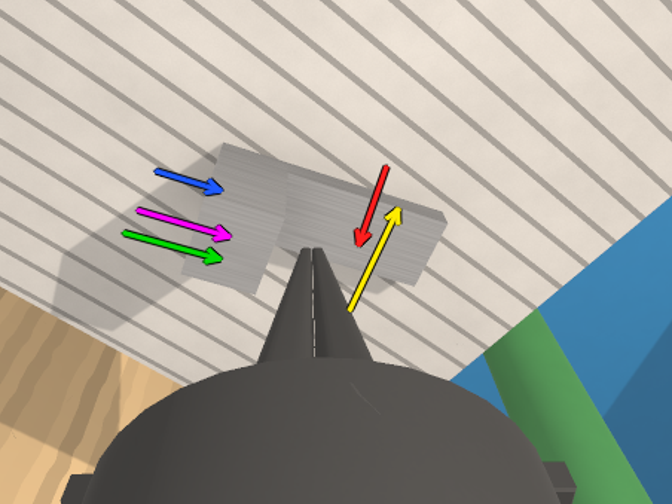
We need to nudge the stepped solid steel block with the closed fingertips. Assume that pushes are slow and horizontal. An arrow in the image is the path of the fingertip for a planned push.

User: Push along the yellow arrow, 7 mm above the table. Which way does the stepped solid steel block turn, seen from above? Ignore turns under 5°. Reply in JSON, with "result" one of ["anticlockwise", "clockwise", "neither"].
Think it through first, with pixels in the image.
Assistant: The push goes from (350, 309) to (397, 209).
In the image, it goes mostly up.
The center of mass is at (281, 218). Projected to the push's height, it's at (282, 205).
The push's line passes right of the center of mass.
Pushing up, right of the center of mass, turns it counterclockwise.
Answer: {"result": "anticlockwise"}
